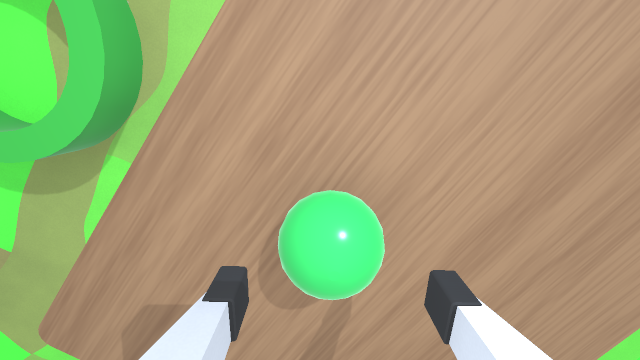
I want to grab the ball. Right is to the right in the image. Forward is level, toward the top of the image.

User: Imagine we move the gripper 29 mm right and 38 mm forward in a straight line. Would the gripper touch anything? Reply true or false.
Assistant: false
